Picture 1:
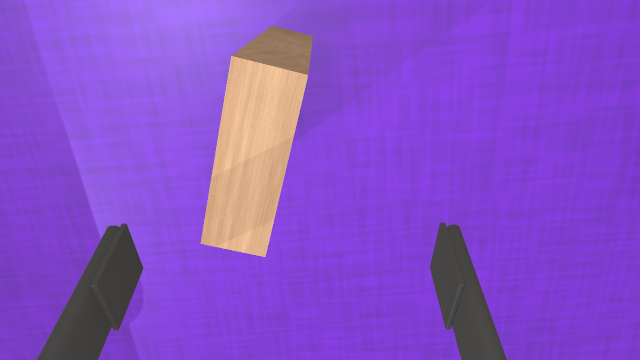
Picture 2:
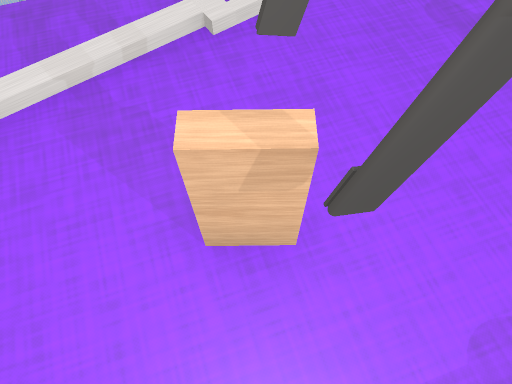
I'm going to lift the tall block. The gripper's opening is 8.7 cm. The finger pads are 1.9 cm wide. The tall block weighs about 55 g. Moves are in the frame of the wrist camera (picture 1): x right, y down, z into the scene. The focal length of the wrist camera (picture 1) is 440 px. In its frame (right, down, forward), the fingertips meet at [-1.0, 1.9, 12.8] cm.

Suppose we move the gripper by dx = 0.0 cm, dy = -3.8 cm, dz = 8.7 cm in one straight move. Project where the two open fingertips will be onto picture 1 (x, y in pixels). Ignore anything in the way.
[209, 142] and [387, 142]

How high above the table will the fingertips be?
-0.3 cm

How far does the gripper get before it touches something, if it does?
About 9.0 cm

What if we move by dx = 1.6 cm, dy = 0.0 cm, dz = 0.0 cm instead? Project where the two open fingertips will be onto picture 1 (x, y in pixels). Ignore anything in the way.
[190, 247] and [488, 246]

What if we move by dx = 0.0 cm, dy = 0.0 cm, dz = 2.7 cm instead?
[167, 234] and [414, 234]
